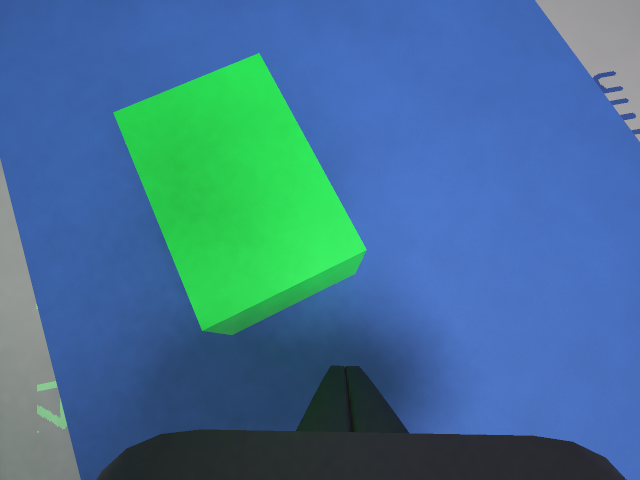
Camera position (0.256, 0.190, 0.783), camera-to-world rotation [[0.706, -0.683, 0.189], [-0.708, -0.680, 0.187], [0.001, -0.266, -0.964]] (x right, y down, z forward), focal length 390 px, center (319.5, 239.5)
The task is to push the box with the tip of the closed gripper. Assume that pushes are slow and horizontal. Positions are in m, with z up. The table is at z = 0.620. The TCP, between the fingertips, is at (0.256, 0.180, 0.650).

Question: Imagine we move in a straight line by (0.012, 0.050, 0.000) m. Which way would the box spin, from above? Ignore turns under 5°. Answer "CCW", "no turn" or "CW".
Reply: no turn
